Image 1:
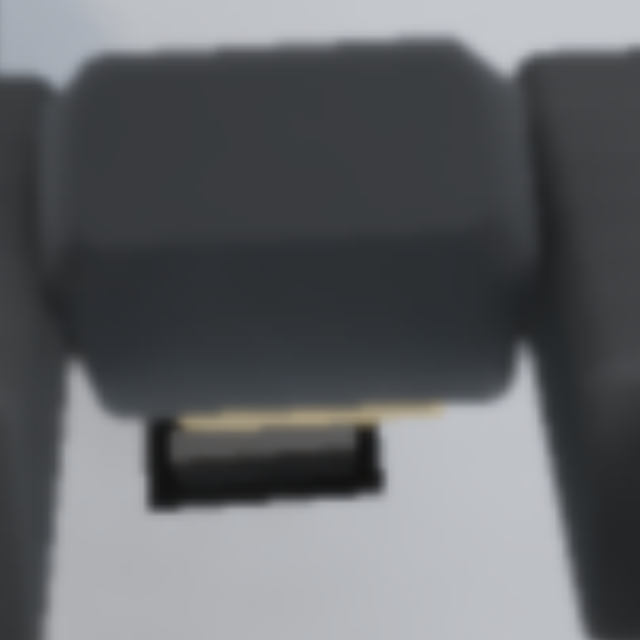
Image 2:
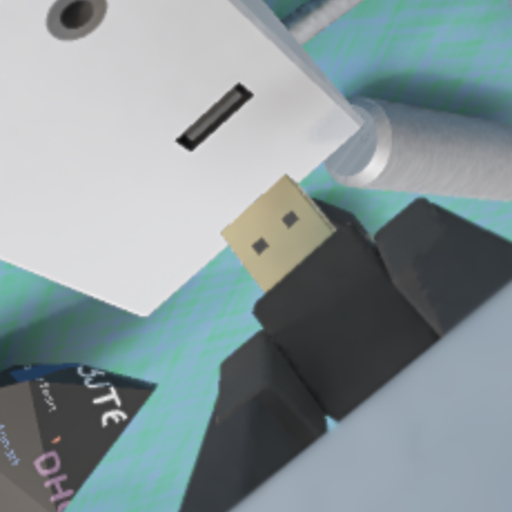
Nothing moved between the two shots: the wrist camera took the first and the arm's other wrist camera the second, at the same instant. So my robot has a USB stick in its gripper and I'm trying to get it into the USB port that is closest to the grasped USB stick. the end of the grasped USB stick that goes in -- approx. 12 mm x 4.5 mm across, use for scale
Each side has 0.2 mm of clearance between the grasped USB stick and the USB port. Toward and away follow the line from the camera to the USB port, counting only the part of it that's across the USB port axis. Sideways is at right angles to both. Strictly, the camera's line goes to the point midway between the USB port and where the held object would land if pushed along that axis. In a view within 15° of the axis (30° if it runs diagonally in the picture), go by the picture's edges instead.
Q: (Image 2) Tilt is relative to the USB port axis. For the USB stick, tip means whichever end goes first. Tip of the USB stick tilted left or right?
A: Left

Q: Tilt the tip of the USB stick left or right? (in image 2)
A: Right

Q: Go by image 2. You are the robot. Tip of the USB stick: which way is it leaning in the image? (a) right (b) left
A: b

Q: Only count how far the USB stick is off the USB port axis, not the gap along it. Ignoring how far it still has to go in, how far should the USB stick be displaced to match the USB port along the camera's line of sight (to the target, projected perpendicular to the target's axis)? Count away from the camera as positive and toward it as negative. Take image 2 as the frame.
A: -1.9 mm

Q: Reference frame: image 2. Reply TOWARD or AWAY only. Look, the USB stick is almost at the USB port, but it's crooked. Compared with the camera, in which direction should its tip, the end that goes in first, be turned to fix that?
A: AWAY

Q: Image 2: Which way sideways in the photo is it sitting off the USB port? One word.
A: left

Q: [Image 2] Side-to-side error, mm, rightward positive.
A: -2.3 mm
